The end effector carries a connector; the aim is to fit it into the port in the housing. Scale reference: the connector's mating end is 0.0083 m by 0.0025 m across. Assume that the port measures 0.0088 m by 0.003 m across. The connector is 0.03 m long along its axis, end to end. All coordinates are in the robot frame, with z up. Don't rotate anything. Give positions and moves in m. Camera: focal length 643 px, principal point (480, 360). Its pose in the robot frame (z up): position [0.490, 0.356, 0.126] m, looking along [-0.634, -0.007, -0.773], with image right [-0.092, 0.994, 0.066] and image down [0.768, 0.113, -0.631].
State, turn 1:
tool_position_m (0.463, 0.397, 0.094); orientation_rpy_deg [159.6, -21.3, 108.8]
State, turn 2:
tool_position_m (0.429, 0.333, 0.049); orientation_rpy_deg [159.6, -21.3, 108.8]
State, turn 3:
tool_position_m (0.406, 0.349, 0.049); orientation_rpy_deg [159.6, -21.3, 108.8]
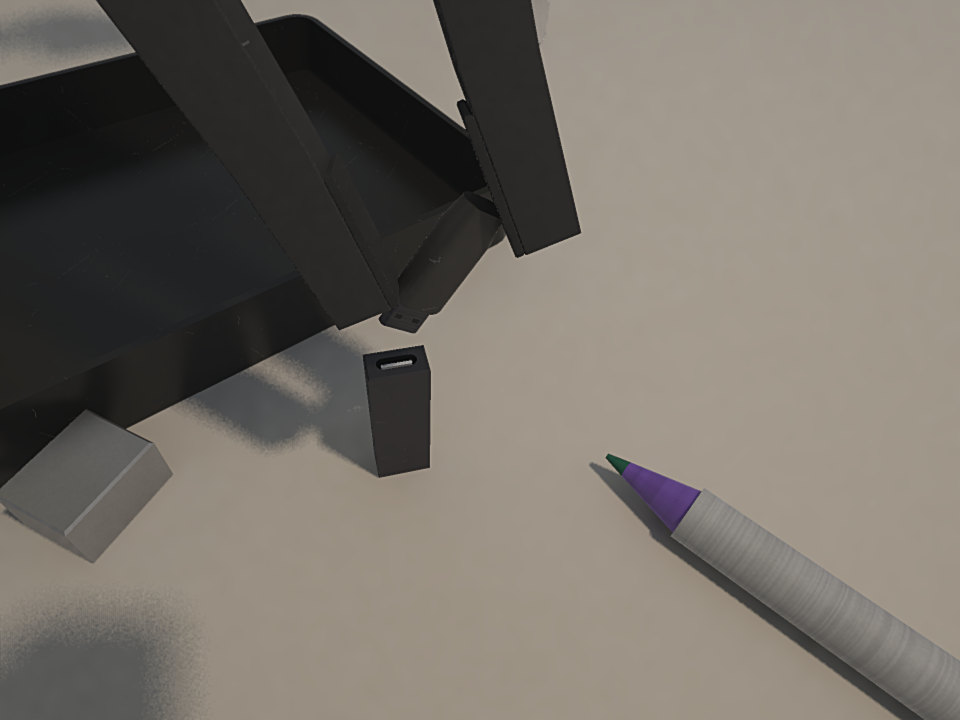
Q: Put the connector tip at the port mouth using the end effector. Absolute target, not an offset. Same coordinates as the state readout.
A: (0.402, 0.348, 0.033)
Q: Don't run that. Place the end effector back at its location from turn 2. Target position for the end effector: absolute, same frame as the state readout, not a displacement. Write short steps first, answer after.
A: Now at (0.406, 0.349, 0.049)
Move by (0.023, -0.016, 0.000)
x: 0.406 + 0.023 = 0.429
y: 0.349 - 0.016 = 0.333
z: 0.049 + 0.000 = 0.049
=> (0.429, 0.333, 0.049)
